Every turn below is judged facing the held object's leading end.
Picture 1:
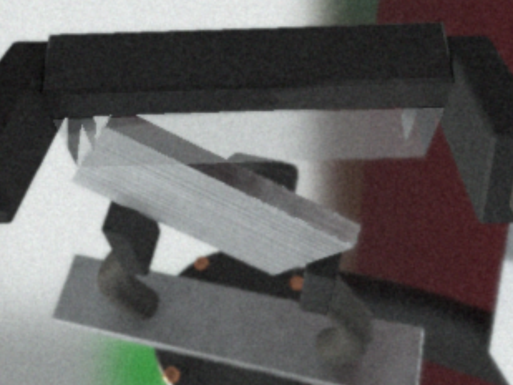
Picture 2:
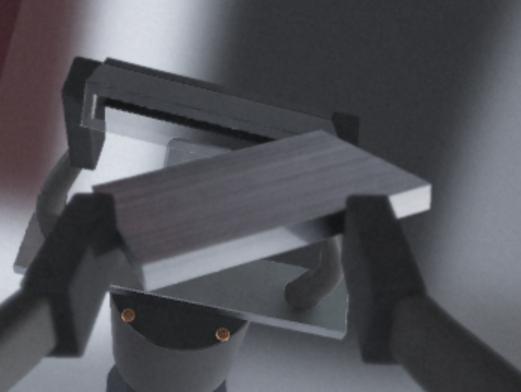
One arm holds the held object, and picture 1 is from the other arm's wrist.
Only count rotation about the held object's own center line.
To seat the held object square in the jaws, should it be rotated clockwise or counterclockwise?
Counterclockwise
